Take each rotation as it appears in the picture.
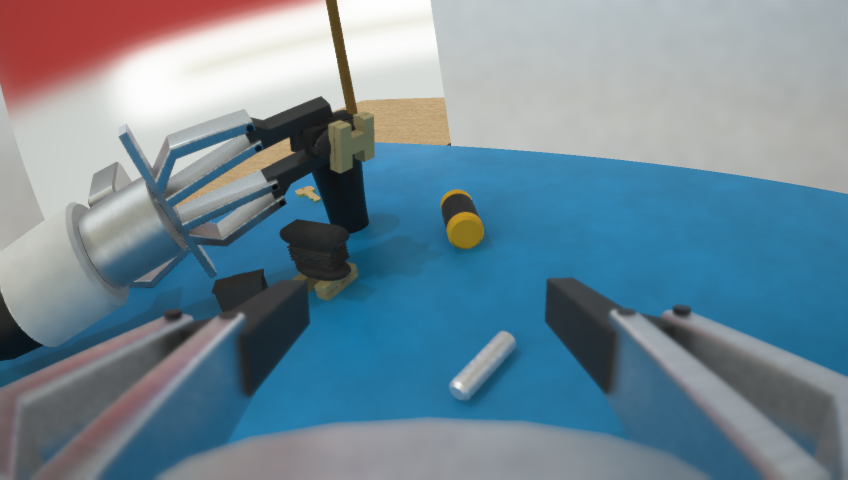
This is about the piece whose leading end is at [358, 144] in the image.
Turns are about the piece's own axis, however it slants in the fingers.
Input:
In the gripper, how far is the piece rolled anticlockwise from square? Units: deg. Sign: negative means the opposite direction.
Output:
-16
